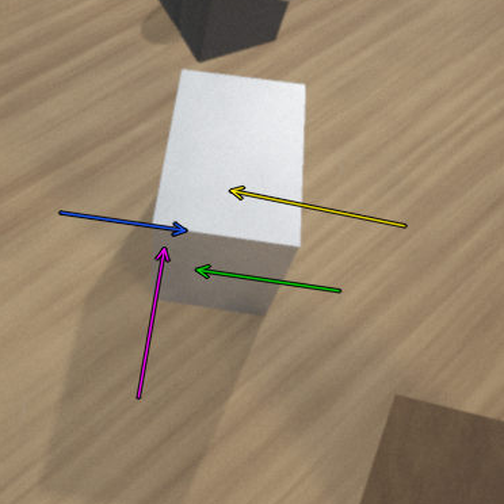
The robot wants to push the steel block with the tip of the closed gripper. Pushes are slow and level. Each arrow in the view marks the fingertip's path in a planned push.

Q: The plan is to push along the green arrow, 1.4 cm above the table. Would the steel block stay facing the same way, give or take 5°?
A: No.
